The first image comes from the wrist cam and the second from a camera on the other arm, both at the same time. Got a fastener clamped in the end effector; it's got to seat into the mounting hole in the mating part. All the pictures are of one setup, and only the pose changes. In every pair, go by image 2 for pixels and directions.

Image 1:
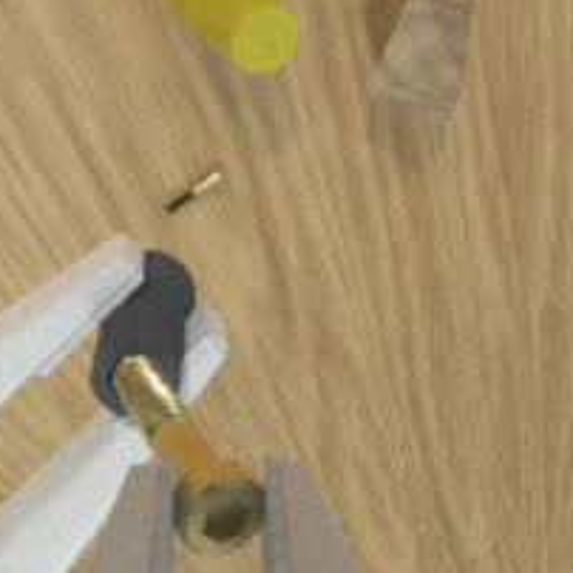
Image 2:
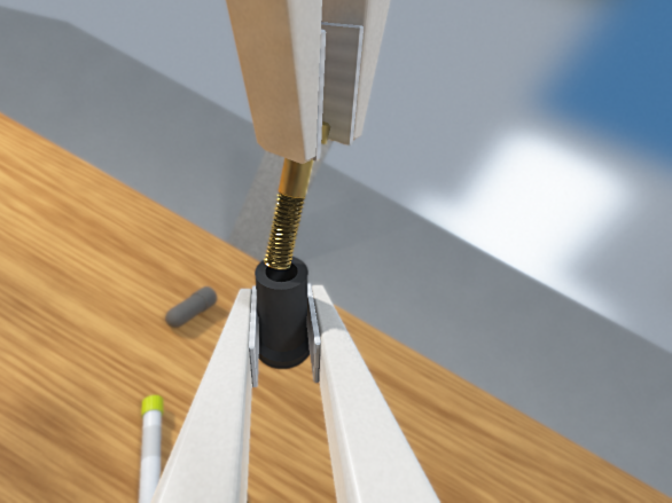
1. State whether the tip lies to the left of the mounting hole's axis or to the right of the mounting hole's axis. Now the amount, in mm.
Left, 0.9 mm

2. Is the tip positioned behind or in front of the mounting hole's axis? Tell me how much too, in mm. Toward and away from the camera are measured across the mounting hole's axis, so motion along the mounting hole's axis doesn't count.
Behind, 1.0 mm

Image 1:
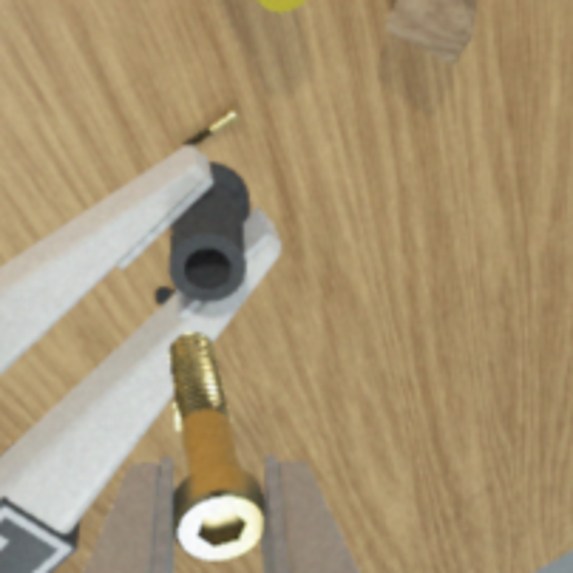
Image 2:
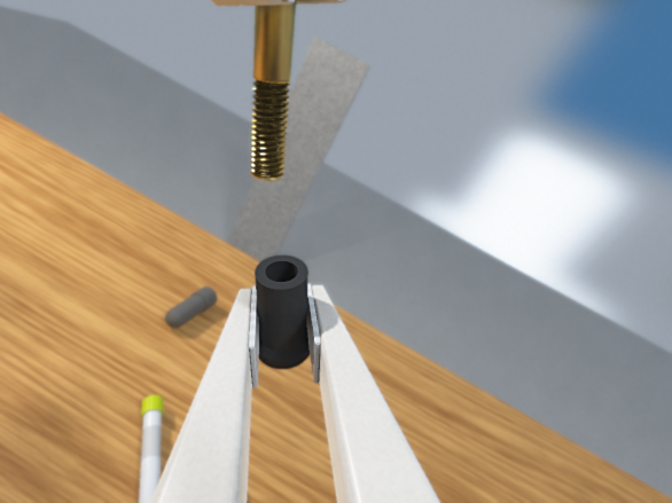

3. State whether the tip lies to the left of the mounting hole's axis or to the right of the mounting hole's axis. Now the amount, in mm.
Left, 2.1 mm

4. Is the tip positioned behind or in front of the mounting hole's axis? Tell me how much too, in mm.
In front, 0.8 mm

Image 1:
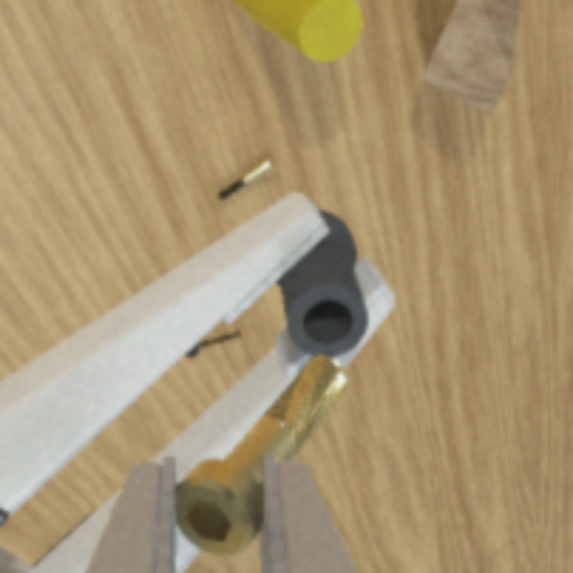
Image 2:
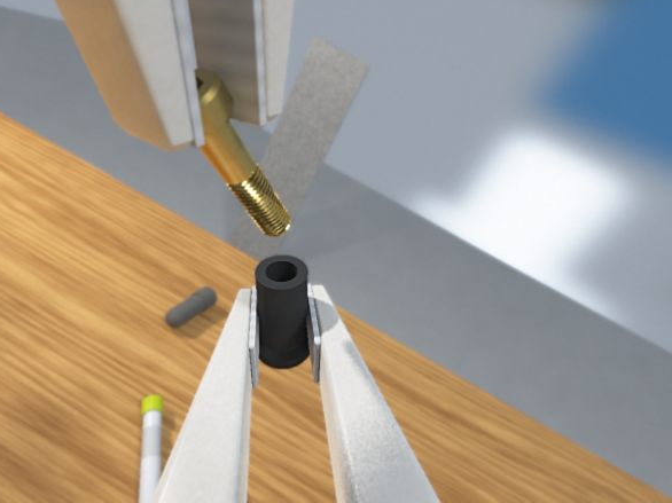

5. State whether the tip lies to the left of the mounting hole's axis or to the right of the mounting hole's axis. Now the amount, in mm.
Left, 0.7 mm

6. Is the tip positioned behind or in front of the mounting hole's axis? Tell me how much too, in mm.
In front, 1.6 mm

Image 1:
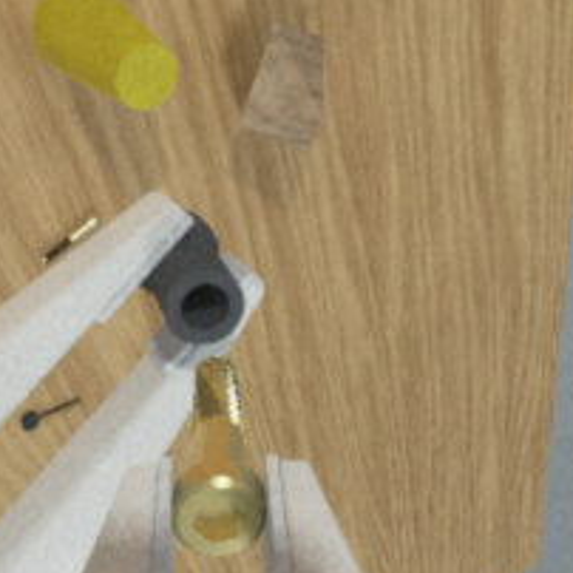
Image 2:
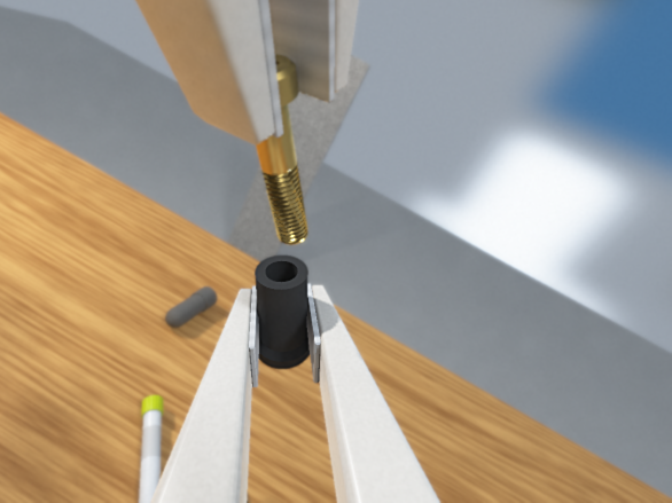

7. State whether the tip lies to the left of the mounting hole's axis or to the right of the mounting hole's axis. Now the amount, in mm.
Right, 2.4 mm

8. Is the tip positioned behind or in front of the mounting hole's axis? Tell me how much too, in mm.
In front, 3.8 mm
